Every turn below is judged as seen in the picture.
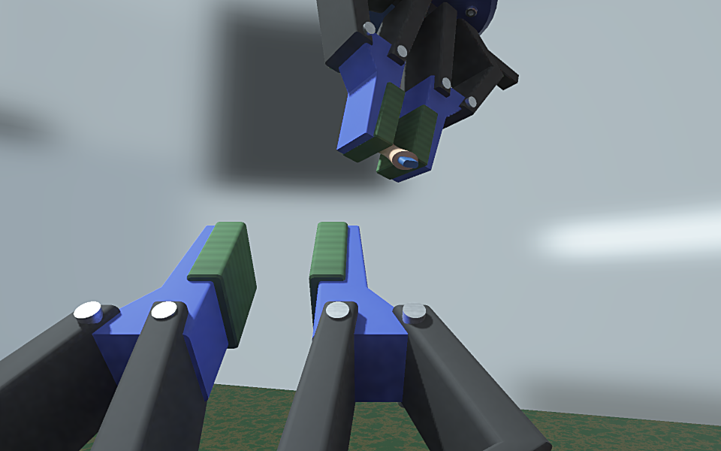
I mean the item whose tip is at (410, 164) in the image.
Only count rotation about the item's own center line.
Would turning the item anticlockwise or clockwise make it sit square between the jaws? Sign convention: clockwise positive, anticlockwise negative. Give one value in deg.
20

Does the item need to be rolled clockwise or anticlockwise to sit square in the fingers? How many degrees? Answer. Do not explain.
clockwise, 20°
